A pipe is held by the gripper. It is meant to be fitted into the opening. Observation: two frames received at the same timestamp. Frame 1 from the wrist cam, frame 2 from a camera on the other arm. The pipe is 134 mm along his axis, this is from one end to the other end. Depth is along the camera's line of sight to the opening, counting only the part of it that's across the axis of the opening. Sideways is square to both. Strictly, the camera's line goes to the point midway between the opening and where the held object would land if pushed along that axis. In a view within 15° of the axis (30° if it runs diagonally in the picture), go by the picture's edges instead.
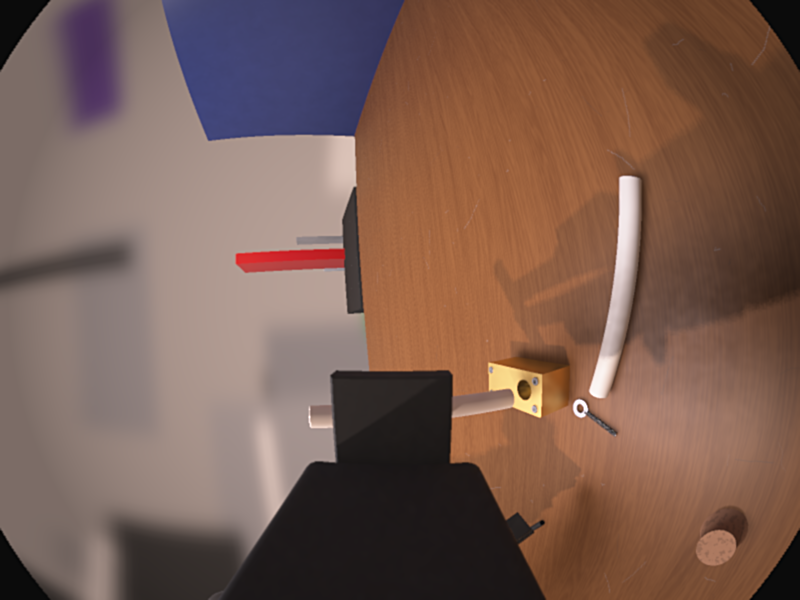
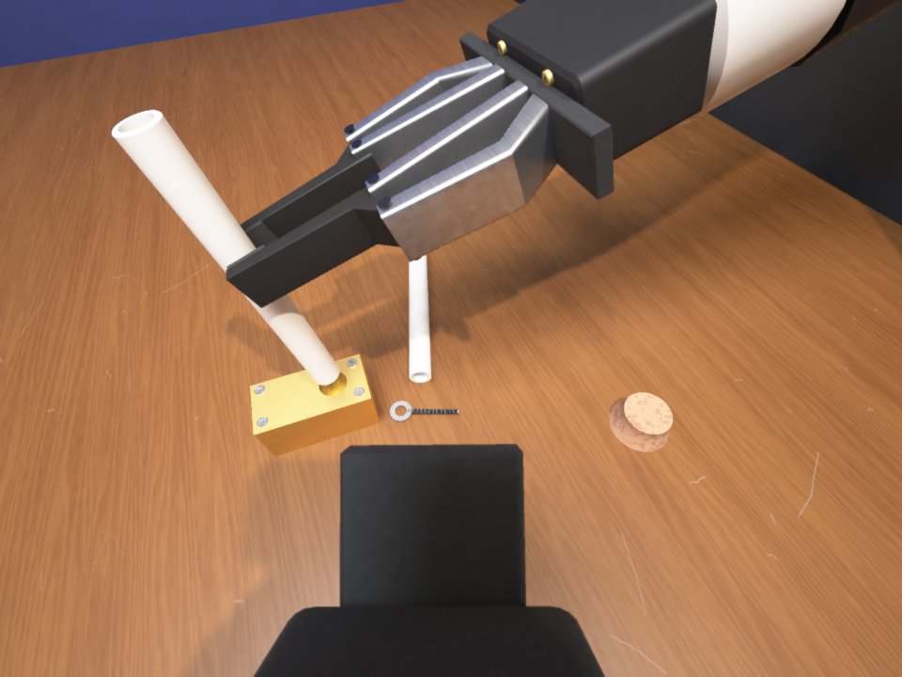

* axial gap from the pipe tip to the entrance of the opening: 14.4 mm
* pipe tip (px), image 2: (327, 373)
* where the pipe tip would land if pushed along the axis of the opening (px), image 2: (333, 387)
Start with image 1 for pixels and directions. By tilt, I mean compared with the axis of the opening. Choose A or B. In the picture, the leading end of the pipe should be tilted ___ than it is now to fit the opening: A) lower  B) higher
B
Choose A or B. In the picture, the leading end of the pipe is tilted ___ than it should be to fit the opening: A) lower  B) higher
A
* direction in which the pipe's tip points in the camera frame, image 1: [0.98, -0.01, 0.19]
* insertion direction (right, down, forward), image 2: [0.03, 0.59, 0.81]
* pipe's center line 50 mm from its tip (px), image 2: (282, 314)
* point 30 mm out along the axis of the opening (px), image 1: (491, 399)
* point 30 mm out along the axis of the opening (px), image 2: (318, 353)
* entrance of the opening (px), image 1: (524, 390)
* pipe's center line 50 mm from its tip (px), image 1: (443, 408)
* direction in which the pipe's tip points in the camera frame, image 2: [0.17, 0.59, 0.79]
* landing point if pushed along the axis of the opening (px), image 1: (523, 393)
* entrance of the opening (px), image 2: (332, 383)
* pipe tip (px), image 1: (509, 397)
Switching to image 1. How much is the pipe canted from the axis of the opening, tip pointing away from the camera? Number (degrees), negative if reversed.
-6
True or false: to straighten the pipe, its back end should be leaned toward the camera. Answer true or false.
true
